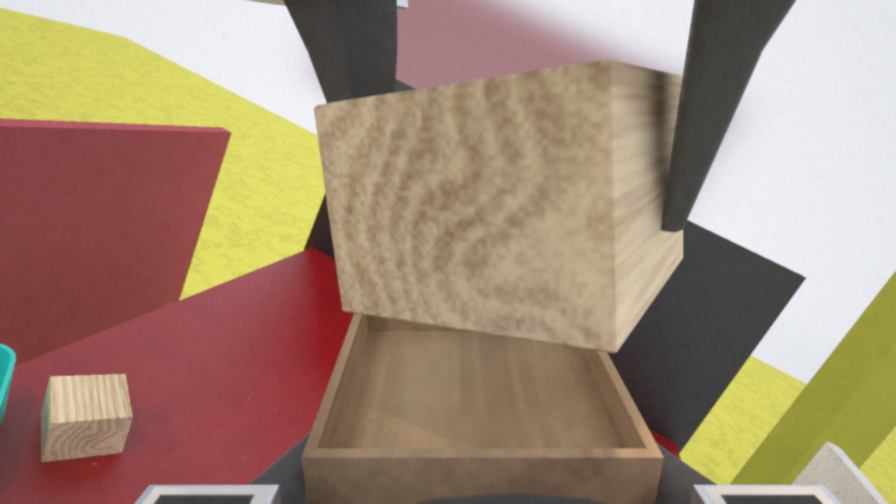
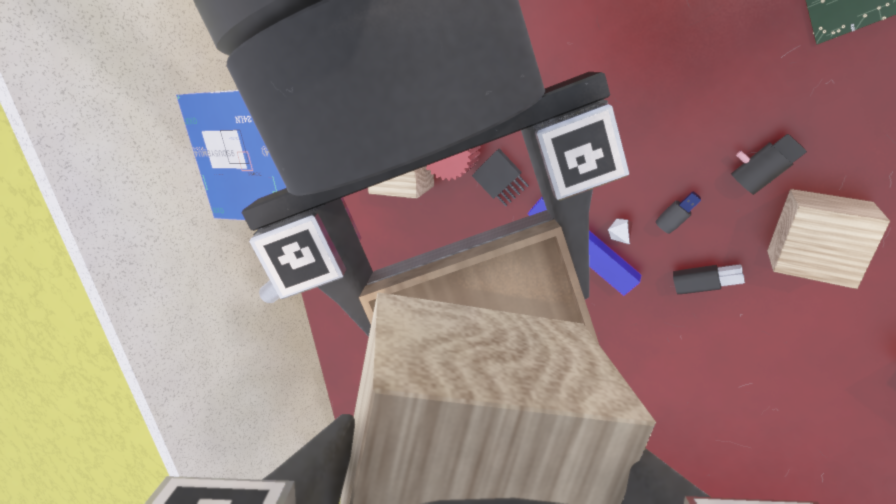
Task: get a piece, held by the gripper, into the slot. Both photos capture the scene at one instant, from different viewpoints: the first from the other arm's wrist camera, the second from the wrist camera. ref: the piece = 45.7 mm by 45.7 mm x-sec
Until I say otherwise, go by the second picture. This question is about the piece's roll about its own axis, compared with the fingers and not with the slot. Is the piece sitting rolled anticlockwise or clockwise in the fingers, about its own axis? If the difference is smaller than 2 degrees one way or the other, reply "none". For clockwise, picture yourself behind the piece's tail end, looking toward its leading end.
clockwise
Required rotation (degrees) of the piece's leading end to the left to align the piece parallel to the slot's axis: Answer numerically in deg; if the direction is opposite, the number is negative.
-7
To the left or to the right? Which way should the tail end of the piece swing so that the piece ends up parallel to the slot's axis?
left
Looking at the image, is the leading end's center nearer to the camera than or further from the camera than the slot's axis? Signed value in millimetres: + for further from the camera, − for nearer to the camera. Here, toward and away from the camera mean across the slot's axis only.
2
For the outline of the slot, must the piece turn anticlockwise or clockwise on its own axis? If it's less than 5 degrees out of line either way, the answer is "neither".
anticlockwise
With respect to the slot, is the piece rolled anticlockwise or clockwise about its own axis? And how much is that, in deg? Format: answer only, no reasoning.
clockwise, 33 degrees
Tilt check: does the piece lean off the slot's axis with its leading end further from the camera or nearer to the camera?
nearer
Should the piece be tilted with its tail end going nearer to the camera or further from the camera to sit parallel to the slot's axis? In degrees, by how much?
nearer, 6 degrees
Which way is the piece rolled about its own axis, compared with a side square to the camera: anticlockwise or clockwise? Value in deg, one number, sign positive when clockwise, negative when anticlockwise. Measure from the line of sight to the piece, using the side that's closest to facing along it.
23
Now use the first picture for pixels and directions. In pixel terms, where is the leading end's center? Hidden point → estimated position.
(523, 284)
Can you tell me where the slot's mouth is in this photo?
(474, 358)
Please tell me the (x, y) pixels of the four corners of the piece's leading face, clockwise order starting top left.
(343, 312), (477, 249), (682, 260), (616, 355)
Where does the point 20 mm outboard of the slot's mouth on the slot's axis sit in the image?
(476, 261)
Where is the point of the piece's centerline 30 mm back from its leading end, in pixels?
(513, 113)
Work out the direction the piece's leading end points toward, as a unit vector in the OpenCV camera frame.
[0.09, 0.97, 0.23]
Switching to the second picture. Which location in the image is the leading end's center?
(460, 396)
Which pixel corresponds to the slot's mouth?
(492, 355)
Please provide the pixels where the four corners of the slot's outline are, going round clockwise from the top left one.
(368, 301), (556, 236), (612, 406), (437, 460)
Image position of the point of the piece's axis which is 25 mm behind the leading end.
(477, 480)
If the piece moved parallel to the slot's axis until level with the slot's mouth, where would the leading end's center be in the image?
(460, 363)
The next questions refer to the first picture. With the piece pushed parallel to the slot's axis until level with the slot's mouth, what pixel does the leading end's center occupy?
(519, 359)
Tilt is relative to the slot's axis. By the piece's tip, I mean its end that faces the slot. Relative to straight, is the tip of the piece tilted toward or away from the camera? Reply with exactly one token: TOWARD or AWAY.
TOWARD
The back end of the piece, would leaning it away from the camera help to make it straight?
No
